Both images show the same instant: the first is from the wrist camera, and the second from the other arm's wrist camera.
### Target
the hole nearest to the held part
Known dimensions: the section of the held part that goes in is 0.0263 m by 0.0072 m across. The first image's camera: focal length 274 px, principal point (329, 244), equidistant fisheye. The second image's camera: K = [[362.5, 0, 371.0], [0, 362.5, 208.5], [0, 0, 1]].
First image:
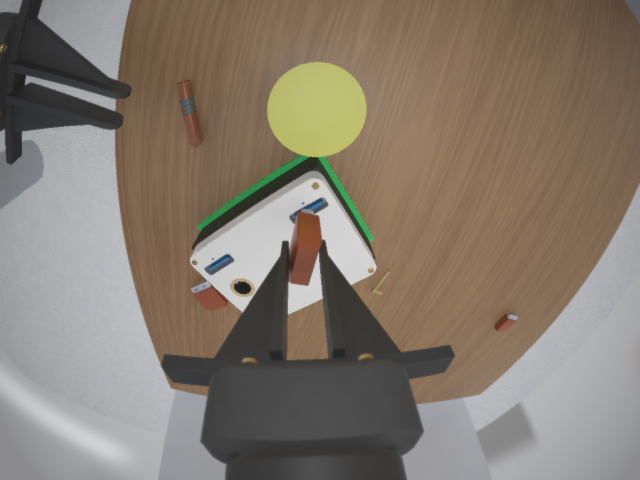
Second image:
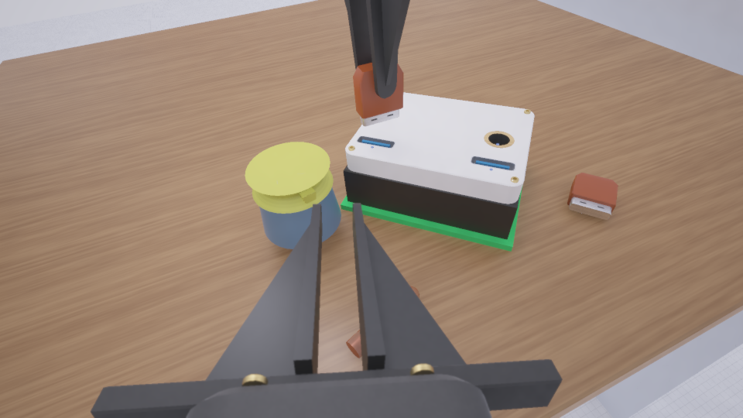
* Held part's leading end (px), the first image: (303, 228)
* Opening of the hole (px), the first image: (308, 211)
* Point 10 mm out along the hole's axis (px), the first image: (309, 218)
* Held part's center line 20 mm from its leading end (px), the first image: (303, 247)
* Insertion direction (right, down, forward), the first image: [-0.09, -0.55, 0.83]
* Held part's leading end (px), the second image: (380, 119)
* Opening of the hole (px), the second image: (375, 141)
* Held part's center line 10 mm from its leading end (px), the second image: (379, 105)
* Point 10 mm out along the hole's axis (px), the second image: (375, 129)
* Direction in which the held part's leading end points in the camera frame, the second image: [0.06, 0.70, 0.71]
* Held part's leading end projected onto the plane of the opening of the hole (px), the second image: (381, 143)
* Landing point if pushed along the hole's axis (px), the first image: (302, 213)
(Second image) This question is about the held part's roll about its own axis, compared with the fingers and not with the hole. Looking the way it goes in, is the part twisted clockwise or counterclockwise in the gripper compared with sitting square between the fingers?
It's twisted clockwise in the gripper.
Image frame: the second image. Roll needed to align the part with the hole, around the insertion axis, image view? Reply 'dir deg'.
cw 44
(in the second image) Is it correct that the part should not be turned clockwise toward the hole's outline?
No
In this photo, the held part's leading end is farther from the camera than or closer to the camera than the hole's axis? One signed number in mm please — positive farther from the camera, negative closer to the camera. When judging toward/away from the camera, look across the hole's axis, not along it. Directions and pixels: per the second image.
-1.8
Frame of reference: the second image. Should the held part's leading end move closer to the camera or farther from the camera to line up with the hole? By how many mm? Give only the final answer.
1.8 mm farther
